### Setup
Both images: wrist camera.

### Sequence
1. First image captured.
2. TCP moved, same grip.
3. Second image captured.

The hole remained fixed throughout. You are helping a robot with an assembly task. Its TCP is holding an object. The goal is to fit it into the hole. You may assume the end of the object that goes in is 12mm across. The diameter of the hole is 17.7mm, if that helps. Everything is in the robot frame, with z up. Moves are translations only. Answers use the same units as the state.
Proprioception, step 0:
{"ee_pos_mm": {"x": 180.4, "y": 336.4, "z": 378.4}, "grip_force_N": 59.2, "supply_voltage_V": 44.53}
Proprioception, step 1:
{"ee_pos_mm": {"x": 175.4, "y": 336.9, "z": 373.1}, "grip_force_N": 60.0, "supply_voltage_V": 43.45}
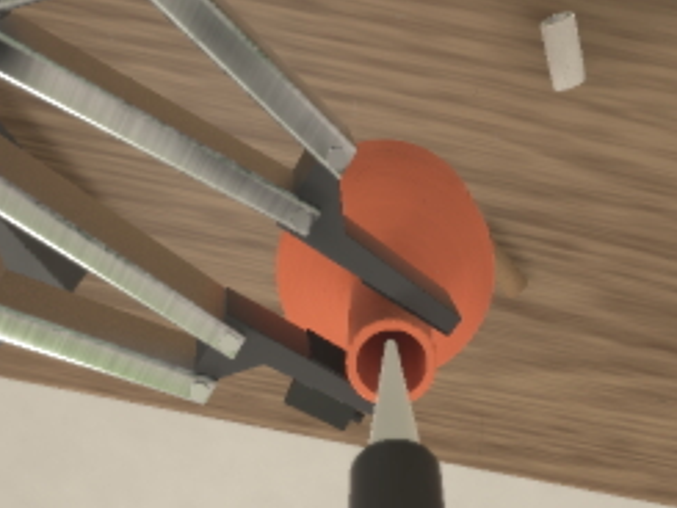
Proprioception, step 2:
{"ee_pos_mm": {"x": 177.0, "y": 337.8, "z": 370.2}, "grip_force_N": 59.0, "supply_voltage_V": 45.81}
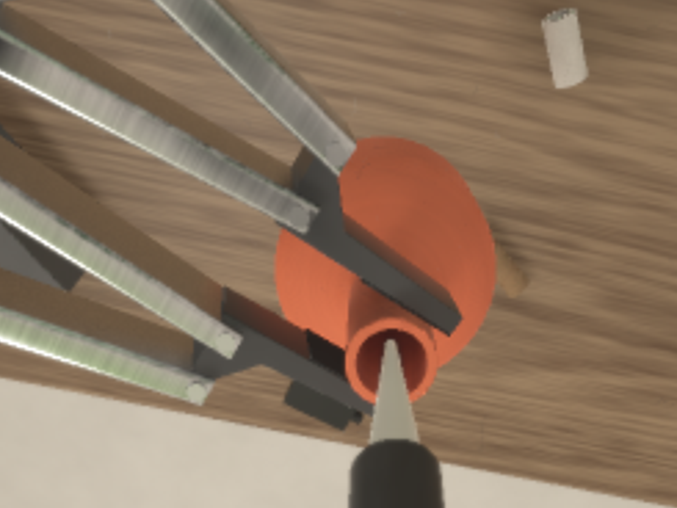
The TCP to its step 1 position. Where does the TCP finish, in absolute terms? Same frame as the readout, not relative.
{"x": 175.4, "y": 336.9, "z": 373.1}
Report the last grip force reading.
59.0 N
